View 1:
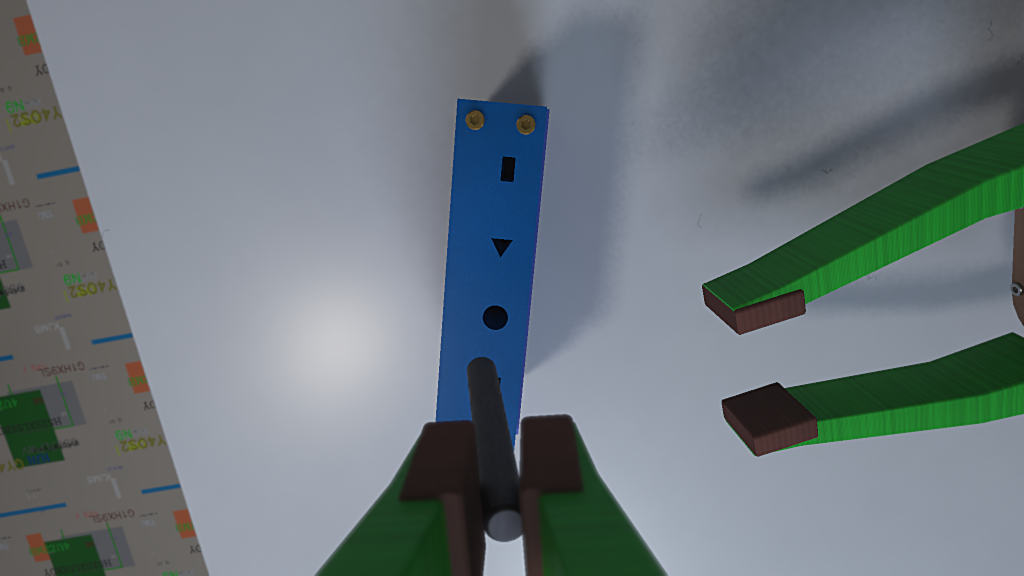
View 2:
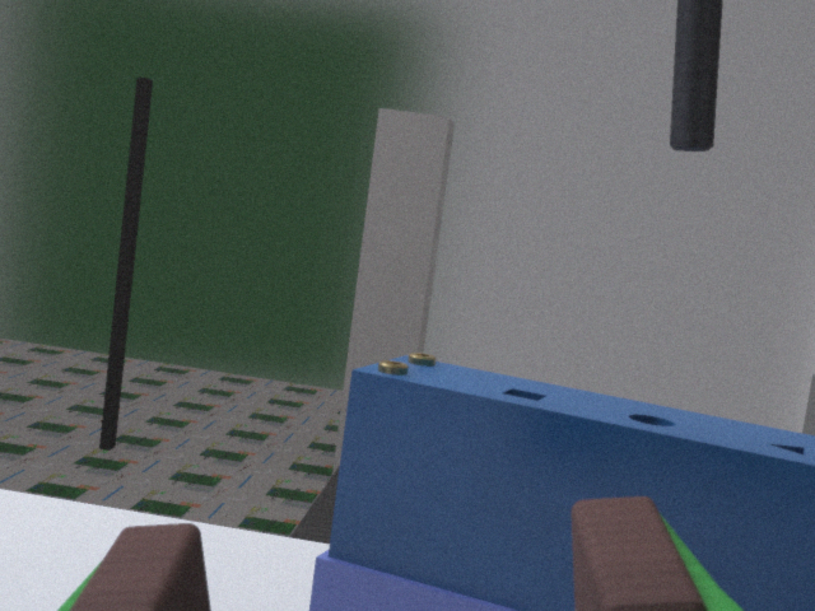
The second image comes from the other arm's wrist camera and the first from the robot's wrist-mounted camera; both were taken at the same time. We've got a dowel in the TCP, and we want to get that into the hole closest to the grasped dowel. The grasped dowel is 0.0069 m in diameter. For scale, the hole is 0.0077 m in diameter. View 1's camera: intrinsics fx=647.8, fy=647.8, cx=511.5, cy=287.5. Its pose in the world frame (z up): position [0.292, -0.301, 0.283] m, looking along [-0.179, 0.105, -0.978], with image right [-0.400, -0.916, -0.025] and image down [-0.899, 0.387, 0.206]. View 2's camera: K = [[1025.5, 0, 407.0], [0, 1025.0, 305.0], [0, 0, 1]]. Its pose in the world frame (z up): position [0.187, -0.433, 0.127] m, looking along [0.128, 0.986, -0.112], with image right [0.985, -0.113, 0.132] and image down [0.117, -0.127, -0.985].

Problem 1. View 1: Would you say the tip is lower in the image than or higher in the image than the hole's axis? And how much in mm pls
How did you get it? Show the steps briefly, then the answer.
Tip at (481, 369), hole at (495, 317)
Gap along the axis ≈ 44.8 mm
Pushed straight in, it lands at (491, 320)
Its miss has a component of 2.4 px toward the bottom of the picture
Scale that way ≈ 3.22 px/mm
Offset = 2.4 / 3.22 = 0.7 mm
=> lower, 0.7 mm
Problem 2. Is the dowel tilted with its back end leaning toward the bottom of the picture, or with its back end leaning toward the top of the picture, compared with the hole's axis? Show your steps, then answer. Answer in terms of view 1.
Tip at (481, 369)
50 mm back along its center line: (501, 498)
If it were straight, that would be at (458, 473)
The difference has a component of 27.2 px toward the bottom of the picture
At about 5.75 px/mm, that's 27.2 / 5.75 = 4.7 mm
Its back end leans asin(4.7 / 50) = 5° that way, so its tip points toward the top of the picture
=> down
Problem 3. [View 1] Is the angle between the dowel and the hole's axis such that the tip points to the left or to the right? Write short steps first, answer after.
Tip at (481, 369)
50 mm back along its center line: (501, 498)
If it were straight, that would be at (458, 473)
The difference has a component of 42.7 px to the right
At about 6.27 px/mm, that's 42.7 / 6.27 = 6.8 mm
Its back end leans asin(6.8 / 50) = 8° that way, so its tip points to the left
=> left
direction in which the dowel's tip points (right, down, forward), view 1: [-0.11, -0.30, 0.95]
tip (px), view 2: (691, 150)
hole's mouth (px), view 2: (651, 420)
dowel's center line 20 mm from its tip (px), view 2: (698, 22)
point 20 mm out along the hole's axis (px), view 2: (671, 301)
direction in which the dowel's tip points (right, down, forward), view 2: [0.00, 0.98, 0.21]
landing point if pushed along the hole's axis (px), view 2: (647, 418)
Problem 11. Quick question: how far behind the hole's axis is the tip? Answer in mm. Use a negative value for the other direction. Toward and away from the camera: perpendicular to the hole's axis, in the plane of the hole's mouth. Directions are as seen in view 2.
+1.1
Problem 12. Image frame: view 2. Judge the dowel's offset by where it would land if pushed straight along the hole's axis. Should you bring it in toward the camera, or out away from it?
In toward the camera
